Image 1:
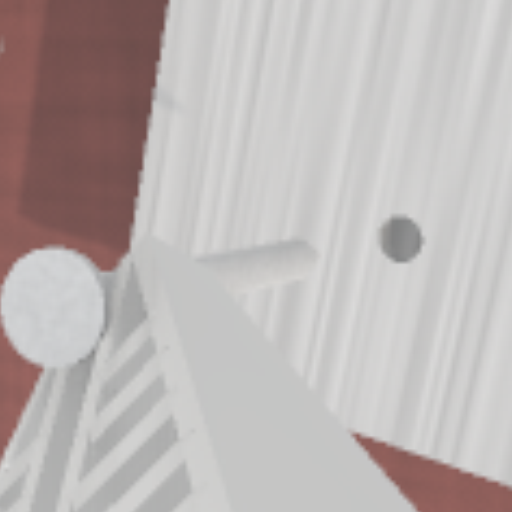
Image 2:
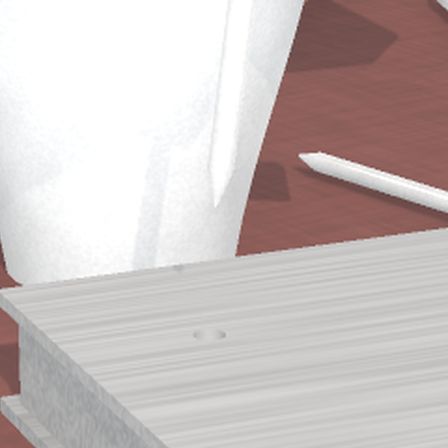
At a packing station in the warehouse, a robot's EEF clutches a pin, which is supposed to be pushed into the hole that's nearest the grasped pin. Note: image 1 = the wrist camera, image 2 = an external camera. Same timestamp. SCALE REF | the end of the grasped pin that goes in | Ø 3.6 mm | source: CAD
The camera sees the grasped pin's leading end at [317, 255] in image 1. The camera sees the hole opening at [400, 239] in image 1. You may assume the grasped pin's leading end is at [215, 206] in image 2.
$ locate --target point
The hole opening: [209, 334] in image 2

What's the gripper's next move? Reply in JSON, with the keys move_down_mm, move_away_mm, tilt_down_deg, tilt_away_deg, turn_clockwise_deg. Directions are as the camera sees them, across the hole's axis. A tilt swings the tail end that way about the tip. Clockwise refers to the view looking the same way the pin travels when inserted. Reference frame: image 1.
{"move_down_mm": 1.3, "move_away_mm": 0.1, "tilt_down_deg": 3, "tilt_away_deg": 6, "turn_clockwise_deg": 0}
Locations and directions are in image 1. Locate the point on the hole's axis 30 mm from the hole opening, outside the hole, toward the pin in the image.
[261, 292]
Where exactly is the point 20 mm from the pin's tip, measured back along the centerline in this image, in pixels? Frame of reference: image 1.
[227, 273]
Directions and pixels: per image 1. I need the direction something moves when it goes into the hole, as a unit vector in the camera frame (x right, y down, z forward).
[0.54, -0.20, 0.81]
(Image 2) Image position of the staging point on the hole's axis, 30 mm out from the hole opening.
[210, 120]
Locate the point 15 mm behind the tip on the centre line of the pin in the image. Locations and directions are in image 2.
[229, 97]
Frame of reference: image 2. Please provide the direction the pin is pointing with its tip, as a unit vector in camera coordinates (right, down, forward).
[-0.10, 0.91, 0.39]
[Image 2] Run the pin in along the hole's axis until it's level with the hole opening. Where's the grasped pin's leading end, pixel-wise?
[215, 332]
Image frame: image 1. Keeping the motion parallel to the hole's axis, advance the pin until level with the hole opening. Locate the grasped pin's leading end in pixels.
[396, 226]
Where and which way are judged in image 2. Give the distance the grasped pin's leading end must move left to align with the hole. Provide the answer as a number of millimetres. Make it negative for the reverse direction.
0.8
